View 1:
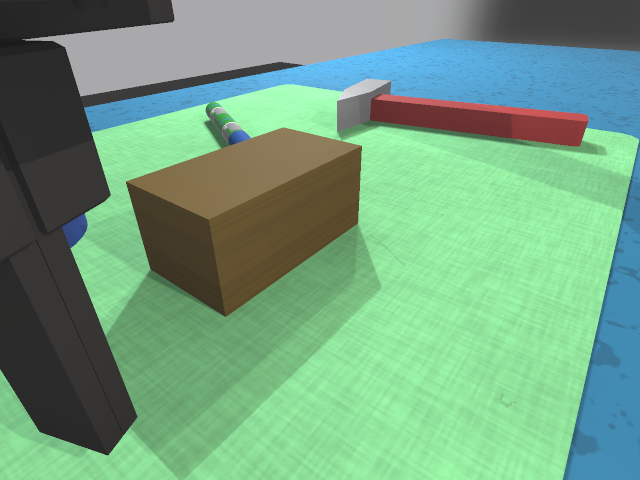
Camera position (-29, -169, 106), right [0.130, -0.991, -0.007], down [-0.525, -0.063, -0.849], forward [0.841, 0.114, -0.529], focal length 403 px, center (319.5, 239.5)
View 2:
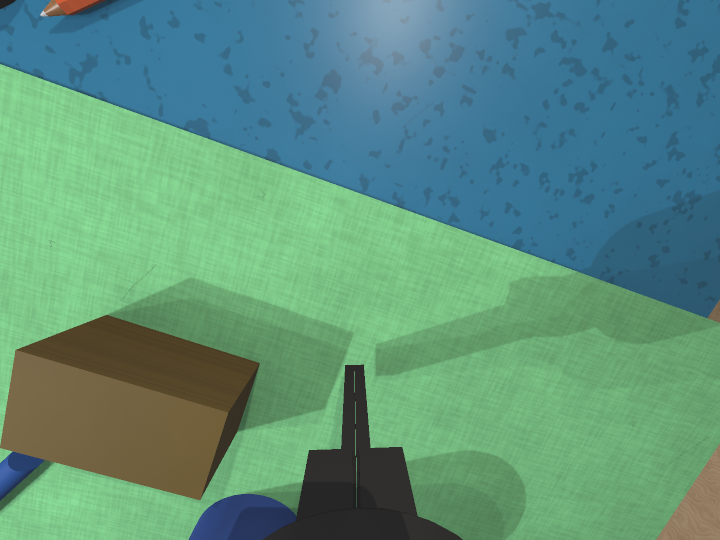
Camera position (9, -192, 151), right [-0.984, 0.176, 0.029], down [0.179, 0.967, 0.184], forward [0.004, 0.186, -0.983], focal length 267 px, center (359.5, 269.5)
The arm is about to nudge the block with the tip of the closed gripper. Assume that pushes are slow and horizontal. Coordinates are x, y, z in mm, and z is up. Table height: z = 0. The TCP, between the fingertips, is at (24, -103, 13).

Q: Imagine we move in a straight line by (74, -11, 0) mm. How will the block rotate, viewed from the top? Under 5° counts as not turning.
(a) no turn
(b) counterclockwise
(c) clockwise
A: a

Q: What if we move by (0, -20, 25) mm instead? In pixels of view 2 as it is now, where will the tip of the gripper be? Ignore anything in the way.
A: (347, 374)

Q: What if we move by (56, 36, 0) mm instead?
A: (272, 452)
